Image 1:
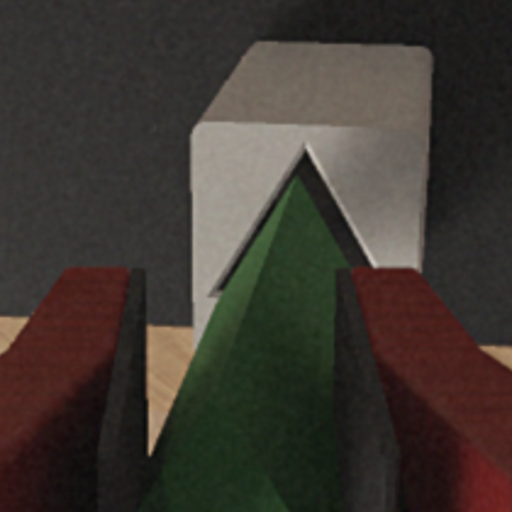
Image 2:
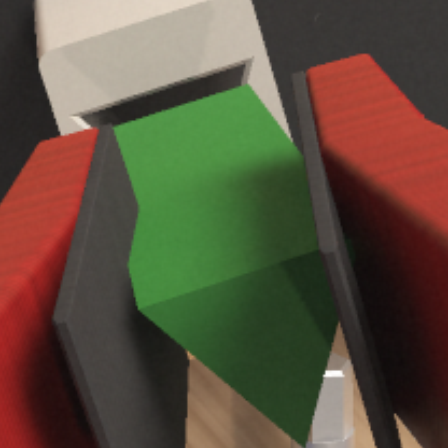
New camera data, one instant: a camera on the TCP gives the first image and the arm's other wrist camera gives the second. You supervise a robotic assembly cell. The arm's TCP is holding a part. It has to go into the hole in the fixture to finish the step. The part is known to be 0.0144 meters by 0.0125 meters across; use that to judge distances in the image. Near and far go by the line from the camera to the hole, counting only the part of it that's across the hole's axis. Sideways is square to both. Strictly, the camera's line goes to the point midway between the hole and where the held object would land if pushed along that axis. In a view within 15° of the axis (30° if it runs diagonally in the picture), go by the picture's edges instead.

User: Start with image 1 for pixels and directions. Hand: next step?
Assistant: It's lined up and straight, so push it straight in.
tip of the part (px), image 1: (295, 264)
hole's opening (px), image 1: (303, 249)
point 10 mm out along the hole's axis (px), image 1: (291, 289)
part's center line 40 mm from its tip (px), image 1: (225, 485)
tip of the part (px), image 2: (186, 149)
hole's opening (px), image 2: (178, 137)
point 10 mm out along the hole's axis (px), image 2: (190, 166)
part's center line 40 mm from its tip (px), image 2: (259, 310)
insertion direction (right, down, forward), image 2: [-0.14, -0.20, 0.97]
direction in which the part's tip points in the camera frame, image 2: [-0.14, -0.20, 0.97]
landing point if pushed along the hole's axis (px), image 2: (181, 138)
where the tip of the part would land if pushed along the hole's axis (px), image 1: (301, 248)
